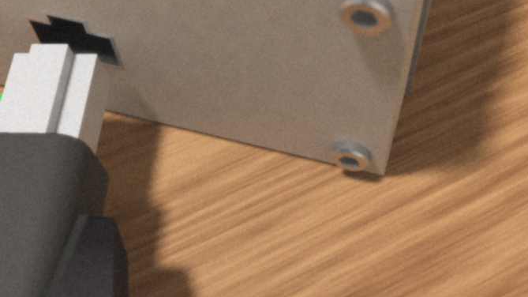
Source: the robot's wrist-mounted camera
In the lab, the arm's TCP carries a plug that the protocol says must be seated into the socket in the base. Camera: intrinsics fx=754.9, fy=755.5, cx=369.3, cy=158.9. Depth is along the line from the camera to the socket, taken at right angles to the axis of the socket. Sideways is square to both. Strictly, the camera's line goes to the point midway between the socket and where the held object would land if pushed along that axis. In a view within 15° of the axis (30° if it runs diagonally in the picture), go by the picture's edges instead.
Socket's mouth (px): (75, 43)
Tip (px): (64, 66)
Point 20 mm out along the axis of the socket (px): (12, 162)
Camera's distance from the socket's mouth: 11.7 cm
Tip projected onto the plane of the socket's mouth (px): (71, 52)
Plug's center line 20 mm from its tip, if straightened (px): (1, 185)
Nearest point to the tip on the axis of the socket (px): (68, 57)
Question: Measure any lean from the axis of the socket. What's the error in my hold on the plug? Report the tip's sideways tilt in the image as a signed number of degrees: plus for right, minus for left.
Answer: -11°
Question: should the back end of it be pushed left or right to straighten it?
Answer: left
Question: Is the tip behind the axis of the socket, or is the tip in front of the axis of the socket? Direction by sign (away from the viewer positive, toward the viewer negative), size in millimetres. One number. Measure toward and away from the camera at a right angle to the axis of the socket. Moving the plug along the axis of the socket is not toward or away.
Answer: 2.9
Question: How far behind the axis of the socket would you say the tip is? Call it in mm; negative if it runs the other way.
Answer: 2.9
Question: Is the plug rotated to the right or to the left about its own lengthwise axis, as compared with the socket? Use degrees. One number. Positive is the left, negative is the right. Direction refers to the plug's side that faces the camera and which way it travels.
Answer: 4
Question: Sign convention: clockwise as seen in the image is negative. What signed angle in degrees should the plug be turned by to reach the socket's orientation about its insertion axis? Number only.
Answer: -4
